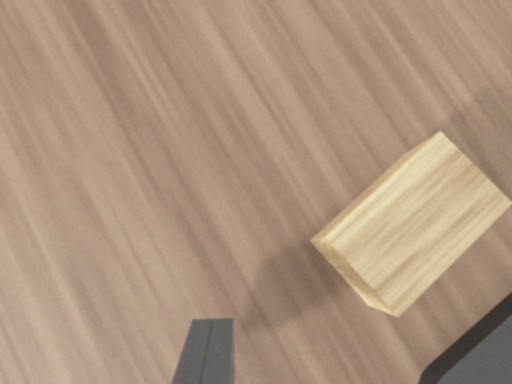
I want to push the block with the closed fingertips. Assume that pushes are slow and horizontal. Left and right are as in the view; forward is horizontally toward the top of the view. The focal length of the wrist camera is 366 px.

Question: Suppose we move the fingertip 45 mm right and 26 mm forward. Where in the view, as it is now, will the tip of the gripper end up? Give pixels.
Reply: [365, 253]

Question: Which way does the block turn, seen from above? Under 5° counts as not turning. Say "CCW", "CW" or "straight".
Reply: straight

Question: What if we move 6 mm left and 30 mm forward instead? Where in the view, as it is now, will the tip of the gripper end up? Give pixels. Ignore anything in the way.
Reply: [197, 242]
